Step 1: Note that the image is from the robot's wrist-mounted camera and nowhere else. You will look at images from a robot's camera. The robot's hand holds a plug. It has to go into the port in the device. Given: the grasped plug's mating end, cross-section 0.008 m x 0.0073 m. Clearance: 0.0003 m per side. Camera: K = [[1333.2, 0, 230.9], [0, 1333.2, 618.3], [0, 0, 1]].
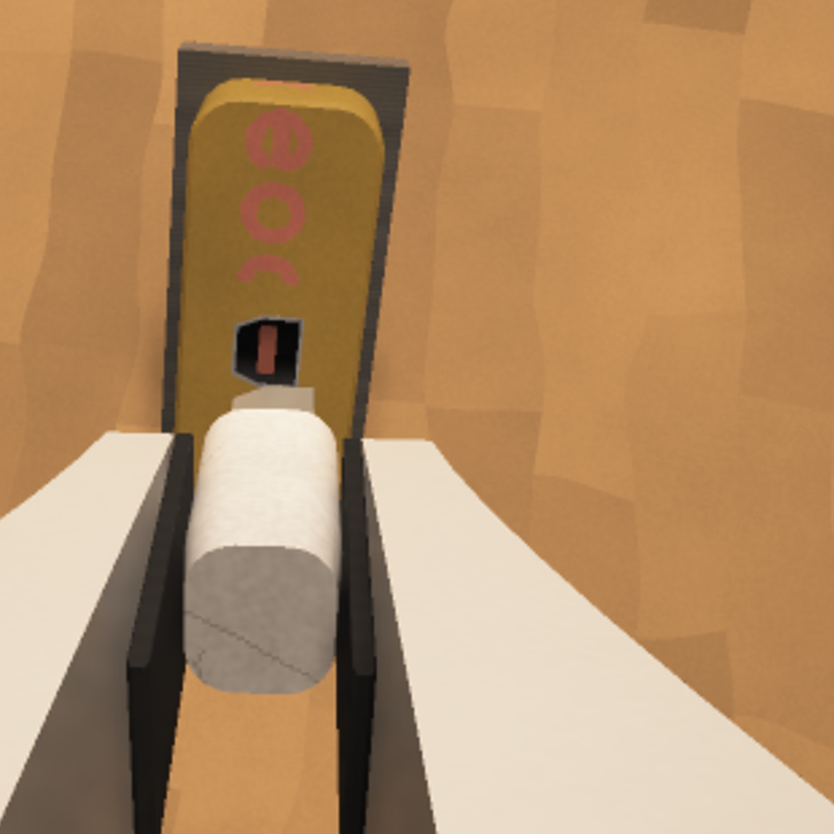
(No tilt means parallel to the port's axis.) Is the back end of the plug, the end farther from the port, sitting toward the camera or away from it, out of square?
Toward the camera
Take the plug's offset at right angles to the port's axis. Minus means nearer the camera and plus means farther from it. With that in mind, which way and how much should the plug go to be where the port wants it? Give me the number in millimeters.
+10.1 mm
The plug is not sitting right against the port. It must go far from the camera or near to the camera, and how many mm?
Far from the camera, by 10.1 mm.
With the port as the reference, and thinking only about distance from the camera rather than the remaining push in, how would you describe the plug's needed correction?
Further from the camera
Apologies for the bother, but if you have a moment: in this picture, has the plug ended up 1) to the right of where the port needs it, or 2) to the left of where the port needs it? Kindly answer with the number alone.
1
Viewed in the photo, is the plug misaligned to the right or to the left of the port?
Right
